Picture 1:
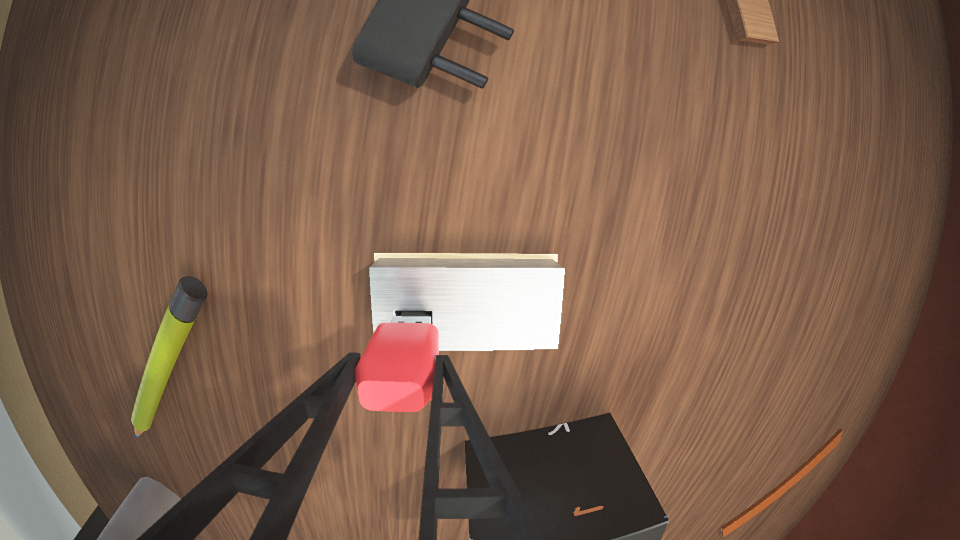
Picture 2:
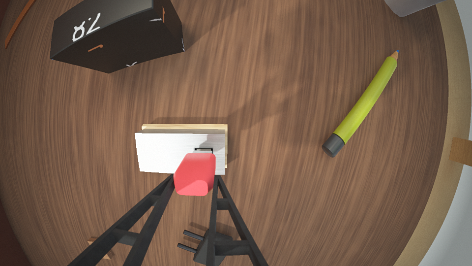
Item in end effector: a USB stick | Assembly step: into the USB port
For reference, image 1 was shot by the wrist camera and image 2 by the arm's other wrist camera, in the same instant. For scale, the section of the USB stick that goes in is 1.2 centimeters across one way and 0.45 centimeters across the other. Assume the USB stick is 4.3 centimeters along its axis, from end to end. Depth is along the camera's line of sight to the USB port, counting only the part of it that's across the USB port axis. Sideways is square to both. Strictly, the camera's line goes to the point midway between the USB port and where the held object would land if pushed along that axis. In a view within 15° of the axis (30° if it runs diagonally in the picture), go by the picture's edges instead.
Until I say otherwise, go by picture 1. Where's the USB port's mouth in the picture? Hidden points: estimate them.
(413, 317)

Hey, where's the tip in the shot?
(412, 322)

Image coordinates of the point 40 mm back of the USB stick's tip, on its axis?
(392, 390)

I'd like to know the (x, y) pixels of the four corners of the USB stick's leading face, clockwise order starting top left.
(393, 315), (431, 316), (431, 329), (393, 329)

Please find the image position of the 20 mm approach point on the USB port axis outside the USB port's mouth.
(406, 342)

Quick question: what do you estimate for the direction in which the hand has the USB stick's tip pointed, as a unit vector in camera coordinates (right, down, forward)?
[-0.07, -0.21, 0.97]

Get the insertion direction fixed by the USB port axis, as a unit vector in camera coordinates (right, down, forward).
[-0.06, -0.21, 0.98]

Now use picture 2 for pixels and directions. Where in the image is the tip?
(202, 153)

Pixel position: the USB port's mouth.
(203, 151)

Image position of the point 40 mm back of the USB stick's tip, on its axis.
(192, 184)

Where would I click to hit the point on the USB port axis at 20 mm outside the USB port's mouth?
(199, 163)

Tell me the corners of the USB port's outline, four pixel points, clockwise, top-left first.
(194, 147), (212, 148), (212, 155), (194, 154)

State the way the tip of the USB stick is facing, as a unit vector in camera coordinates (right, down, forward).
[-0.06, -0.21, 0.98]

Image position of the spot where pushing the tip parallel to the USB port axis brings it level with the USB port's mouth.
(203, 151)

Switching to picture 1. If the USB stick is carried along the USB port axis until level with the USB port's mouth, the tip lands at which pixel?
(413, 317)

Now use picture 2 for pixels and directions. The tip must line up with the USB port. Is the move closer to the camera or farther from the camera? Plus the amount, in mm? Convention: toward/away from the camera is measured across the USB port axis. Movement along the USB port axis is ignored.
0.0 mm

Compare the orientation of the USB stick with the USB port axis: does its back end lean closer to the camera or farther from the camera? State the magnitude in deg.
0°
